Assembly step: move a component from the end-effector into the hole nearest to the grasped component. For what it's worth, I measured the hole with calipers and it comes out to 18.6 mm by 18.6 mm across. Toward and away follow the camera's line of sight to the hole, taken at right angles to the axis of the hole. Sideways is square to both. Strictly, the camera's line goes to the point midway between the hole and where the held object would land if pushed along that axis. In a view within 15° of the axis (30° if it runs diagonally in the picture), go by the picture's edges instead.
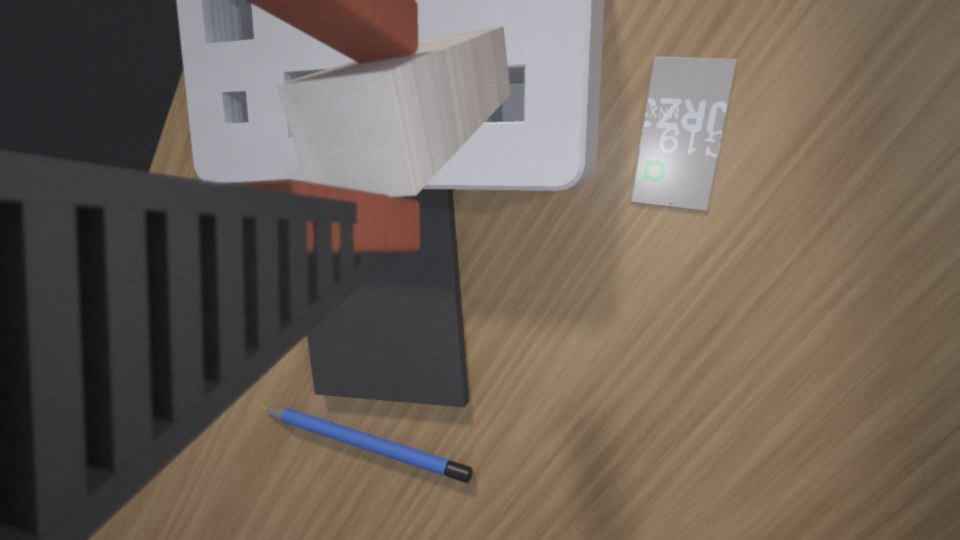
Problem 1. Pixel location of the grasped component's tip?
[476, 64]
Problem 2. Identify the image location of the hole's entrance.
[498, 95]
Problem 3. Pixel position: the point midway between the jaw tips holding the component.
[387, 130]
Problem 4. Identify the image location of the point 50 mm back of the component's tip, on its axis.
[415, 100]
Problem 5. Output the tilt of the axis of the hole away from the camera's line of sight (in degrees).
19°
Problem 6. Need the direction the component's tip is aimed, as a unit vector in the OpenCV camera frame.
[0.22, -0.48, 0.85]
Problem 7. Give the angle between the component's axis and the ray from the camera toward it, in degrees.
15°
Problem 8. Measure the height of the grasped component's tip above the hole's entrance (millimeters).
44 mm
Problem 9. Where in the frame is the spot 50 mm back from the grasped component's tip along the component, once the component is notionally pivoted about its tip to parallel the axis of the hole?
[384, 13]
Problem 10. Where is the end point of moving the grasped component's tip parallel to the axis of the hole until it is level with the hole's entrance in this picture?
[518, 88]
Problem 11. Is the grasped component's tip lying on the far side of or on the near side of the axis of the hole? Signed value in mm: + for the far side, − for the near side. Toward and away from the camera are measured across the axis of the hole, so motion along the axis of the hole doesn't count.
-6
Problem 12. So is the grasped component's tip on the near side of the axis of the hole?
yes
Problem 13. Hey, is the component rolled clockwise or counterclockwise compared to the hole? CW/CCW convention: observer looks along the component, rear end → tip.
counterclockwise
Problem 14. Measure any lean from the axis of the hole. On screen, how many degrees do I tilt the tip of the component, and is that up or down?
13°, down
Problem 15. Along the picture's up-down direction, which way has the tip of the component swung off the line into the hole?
Upward
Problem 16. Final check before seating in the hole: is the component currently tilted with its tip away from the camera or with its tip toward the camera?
It is tilted with its tip 13° away from the camera.
